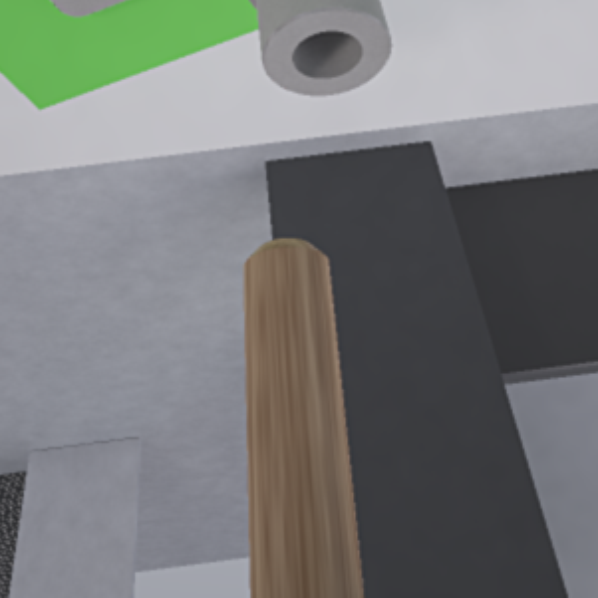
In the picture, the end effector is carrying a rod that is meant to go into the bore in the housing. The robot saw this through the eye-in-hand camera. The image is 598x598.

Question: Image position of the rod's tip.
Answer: (284, 250)

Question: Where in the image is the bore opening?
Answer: (327, 55)

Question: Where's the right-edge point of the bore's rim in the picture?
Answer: (362, 50)

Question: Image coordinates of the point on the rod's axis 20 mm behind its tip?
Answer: (295, 424)

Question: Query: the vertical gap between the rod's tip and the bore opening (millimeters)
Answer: 29.8

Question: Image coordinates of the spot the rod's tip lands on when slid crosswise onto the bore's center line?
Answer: (360, 225)

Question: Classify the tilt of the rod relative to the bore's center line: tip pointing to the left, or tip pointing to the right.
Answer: Right

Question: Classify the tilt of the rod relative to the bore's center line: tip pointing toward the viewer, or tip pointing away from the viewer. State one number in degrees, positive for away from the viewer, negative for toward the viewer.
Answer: -4.7

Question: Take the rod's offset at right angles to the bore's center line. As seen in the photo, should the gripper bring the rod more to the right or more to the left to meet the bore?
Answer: It should bring it more to the right.

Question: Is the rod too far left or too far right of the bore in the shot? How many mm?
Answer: Left, 10.6 mm

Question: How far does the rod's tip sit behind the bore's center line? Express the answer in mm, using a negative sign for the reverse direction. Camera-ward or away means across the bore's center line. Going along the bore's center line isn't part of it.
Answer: +3.6

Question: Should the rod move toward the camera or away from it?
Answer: toward

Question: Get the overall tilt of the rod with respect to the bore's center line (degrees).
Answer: 5.4
